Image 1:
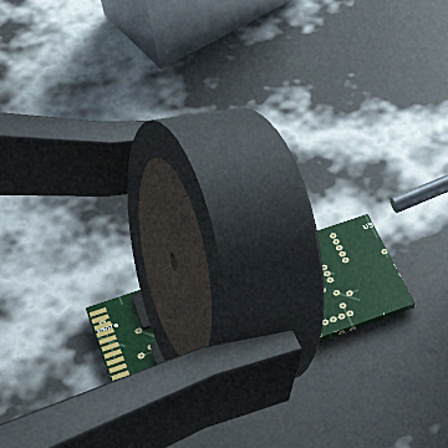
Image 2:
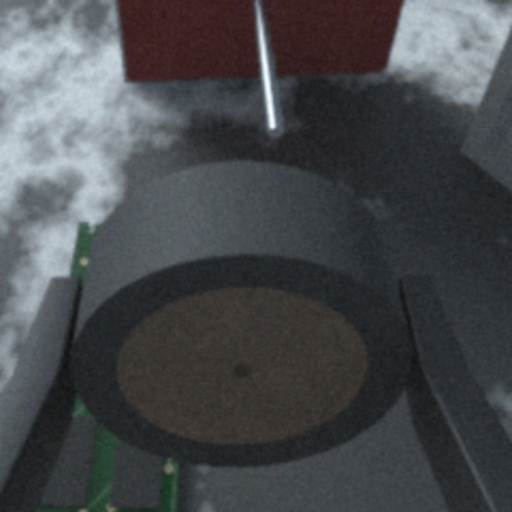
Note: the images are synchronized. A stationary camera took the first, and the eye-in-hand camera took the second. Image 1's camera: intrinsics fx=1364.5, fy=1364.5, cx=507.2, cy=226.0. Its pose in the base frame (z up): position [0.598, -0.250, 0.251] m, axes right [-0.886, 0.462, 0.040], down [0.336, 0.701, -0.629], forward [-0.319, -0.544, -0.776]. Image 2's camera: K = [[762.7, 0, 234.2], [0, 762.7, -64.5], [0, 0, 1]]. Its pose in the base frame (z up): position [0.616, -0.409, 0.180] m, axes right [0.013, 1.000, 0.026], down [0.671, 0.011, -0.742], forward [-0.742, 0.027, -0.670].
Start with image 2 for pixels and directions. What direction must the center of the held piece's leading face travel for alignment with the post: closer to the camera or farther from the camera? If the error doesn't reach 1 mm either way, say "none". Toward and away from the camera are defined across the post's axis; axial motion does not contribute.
closer
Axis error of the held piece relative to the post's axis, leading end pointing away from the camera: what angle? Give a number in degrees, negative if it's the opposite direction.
15
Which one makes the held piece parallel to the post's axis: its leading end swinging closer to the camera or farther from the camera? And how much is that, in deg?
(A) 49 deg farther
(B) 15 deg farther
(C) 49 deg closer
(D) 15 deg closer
D
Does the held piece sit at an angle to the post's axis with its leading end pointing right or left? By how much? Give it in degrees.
1 deg right
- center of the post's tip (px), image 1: (393, 205)
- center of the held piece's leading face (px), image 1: (267, 243)
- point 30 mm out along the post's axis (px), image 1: (240, 268)
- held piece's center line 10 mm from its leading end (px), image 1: (215, 253)
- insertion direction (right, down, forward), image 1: [0.86, -0.37, 0.35]
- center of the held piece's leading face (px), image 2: (238, 269)
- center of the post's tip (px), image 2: (275, 131)
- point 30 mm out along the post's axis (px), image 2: (296, 297)
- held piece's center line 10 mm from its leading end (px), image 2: (240, 323)
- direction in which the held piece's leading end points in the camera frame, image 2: [-0.02, -0.46, 0.89]
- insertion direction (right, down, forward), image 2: [-0.07, -0.67, 0.74]
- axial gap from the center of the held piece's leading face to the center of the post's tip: 22.0 mm
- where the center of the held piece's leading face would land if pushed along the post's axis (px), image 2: (230, 154)
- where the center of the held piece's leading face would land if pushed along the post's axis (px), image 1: (374, 199)
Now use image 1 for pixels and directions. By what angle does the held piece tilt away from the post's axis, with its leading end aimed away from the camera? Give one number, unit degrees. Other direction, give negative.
10
